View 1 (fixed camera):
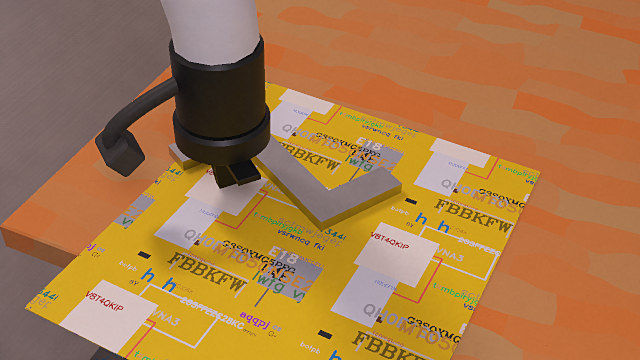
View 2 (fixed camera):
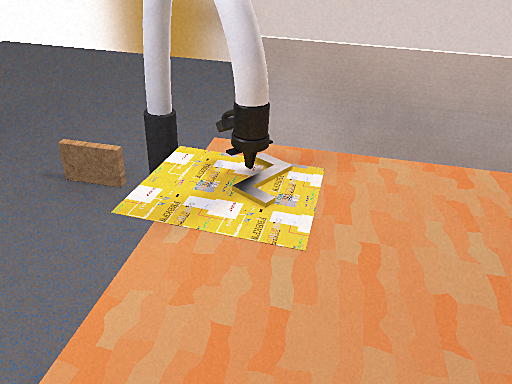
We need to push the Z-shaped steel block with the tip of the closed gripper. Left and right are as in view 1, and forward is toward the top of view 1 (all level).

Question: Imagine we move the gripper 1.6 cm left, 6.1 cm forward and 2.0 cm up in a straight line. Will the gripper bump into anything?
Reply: No.
